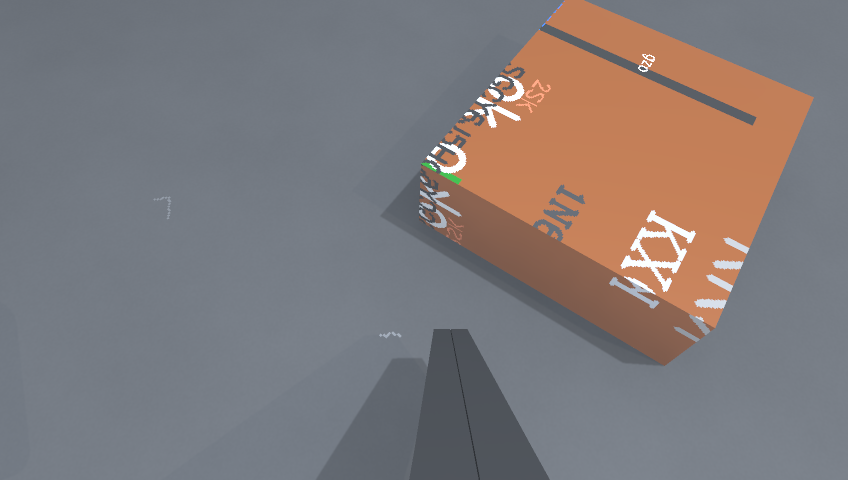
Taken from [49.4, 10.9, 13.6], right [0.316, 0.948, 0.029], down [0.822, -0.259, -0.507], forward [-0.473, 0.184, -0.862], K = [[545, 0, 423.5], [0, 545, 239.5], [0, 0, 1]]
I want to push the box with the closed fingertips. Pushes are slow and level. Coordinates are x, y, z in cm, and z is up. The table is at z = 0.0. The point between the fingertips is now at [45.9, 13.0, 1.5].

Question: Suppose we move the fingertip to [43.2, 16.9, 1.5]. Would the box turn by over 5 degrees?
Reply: No

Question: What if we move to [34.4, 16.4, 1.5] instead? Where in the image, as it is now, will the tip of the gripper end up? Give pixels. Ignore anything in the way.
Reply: [428, 13]

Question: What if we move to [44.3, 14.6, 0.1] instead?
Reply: [481, 302]
